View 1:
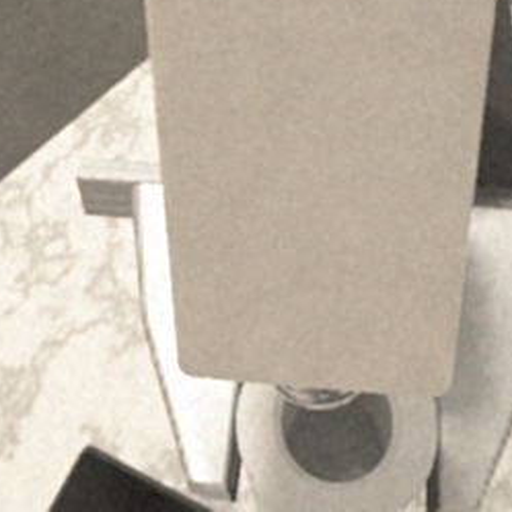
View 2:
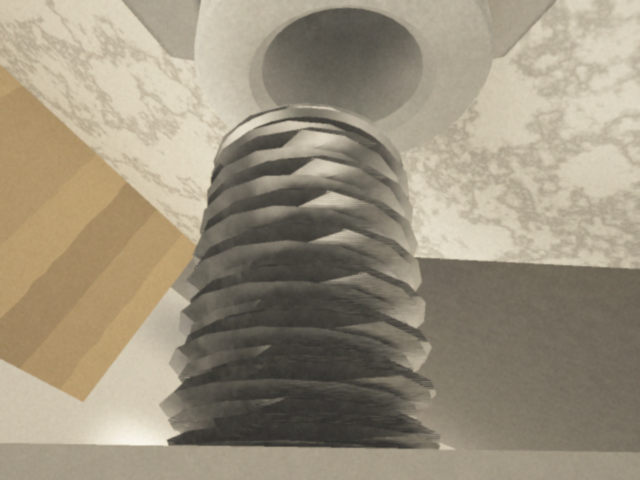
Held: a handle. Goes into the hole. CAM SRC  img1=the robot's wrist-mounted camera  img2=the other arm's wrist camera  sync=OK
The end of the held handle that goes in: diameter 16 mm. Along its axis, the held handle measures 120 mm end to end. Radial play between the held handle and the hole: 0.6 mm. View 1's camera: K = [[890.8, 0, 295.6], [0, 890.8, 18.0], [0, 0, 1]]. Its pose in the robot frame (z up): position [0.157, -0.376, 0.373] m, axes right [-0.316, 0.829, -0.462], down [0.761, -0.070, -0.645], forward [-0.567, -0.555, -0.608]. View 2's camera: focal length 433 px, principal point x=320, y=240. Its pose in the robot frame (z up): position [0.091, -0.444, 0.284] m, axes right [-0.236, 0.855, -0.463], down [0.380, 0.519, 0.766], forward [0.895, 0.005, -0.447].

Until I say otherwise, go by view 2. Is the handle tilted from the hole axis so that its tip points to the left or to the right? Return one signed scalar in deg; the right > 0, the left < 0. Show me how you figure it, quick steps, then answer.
Tip at x=309, y=175
10 mm back along its center line: x=305, y=281
If it were straight, that would be at x=308, y=291
The difference has a component of 1.2 px to the left
At about 13.82 px/mm, that's 1.2 / 13.82 = 0.1 mm
Its back end leans asin(0.1 / 10) = 1° that way, so its tip points to the right
Answer: +1
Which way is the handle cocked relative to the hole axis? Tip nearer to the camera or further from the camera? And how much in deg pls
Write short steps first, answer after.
If it were straight, the handle would be seen about 59° from end-on
It's seen about 47° from end-on
Its back end leans 59 - 47 = 12° nearer to the camera, so its tip points further from the camera
Answer: Further, 12°
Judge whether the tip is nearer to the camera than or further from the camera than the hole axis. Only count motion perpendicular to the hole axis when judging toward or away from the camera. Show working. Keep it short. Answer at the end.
View 2: tip at x=309, y=175, hole at x=342, y=87
View 1: tip at x=318, y=356, hole at x=337, y=418
Let g be the gap along the axis, d the offset away from view 2's camera, and s the offset to the right in view 2
s ≈ -3.1 mm
In view 2 it looks 6.9 mm out along the axis: 0.74 g + 0.67 d + 0.03 s = 6.9
In view 1 it looks 7.6 mm out along the axis: 0.22 g - 0.97 d + 0.07 s = 7.6
Solving: g = 13.9 mm, d = -4.9 mm
Answer: Nearer
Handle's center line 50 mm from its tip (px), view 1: x=322, y=120
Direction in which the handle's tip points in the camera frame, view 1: [0.01, 0.75, 0.67]
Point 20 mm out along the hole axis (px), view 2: x=346, y=264
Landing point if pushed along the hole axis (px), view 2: x=311, y=50
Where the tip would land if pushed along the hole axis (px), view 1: x=318, y=383
